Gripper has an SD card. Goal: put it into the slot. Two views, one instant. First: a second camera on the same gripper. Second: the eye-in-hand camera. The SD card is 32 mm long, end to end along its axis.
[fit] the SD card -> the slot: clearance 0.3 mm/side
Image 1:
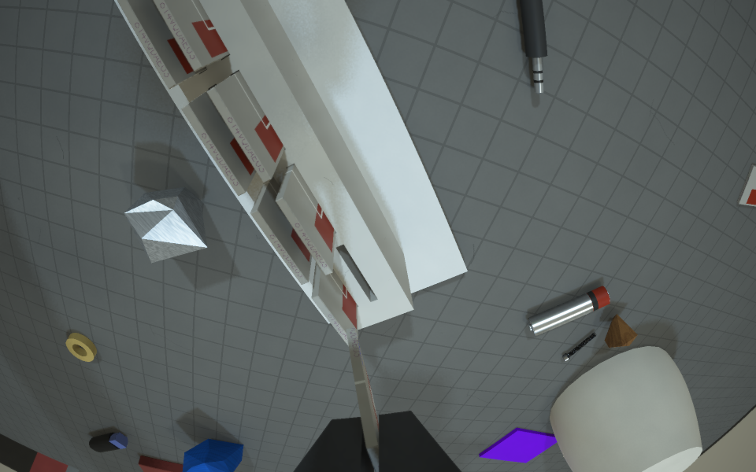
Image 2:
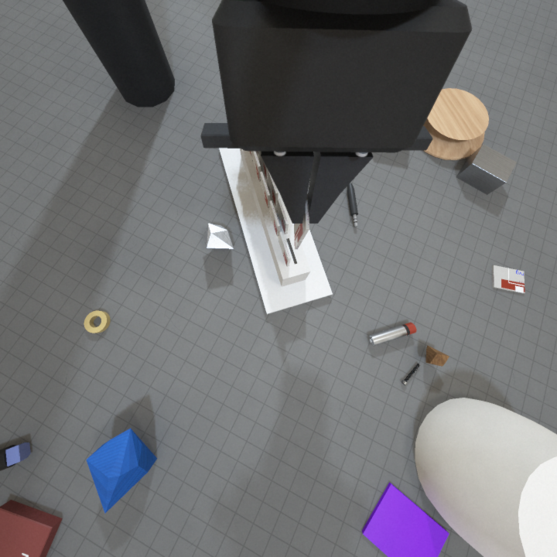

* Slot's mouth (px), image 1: (357, 274)
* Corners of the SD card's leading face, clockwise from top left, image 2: (293, 219), (296, 219), (297, 249), (294, 249)
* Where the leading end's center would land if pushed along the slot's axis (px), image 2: (291, 250)
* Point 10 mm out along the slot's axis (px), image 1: (358, 295)
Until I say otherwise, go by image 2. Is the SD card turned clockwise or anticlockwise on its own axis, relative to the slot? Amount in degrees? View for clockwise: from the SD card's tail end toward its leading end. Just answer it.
16 deg clockwise
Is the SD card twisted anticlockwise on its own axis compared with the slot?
No
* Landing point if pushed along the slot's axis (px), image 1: (357, 274)
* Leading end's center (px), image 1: (359, 361)
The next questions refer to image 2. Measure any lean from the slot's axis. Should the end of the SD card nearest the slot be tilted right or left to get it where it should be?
right
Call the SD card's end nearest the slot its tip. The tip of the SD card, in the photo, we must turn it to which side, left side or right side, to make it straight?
right
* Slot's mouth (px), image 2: (291, 251)
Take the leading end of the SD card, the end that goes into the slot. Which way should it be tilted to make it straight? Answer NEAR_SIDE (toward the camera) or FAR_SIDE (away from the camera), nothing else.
FAR_SIDE
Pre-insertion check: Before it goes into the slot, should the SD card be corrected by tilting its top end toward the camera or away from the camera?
Its top end should be tilted 4° toward the camera.
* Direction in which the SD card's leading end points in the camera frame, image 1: [-0.16, -0.49, 0.86]
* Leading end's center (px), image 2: (295, 234)
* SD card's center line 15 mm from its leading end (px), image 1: (368, 409)
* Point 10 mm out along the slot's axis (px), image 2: (292, 246)
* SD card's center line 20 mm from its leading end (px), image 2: (302, 220)
